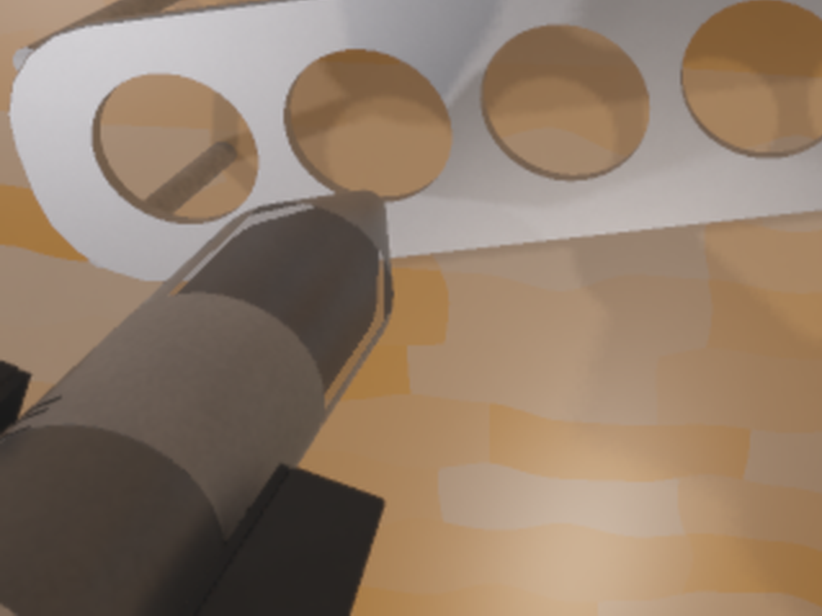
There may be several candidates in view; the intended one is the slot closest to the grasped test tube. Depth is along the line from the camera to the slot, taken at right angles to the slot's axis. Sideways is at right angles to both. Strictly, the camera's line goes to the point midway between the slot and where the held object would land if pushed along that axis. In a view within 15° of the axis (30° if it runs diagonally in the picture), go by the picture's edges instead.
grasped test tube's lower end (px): (365, 208)
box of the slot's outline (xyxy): [284, 49, 451, 203]
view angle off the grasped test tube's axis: 34°
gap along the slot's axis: 7 mm
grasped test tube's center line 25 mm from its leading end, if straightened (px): (283, 305)
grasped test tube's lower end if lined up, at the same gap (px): (349, 147)
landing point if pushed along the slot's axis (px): (383, 187)

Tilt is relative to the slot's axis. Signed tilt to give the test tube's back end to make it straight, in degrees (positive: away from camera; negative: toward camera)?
+2°

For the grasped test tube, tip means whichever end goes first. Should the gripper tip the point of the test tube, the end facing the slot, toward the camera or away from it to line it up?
Toward the camera

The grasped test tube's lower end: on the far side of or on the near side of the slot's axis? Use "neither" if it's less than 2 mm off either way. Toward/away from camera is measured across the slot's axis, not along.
far side

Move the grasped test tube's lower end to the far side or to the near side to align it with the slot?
near side
